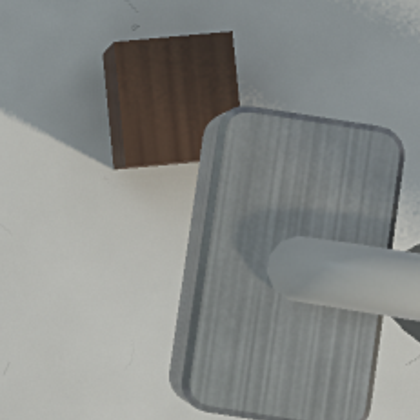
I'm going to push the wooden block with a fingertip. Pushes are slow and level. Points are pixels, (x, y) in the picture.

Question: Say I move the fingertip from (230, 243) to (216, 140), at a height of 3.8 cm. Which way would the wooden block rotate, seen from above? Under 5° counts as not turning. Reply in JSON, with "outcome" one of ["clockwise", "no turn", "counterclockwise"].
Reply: {"outcome": "counterclockwise"}
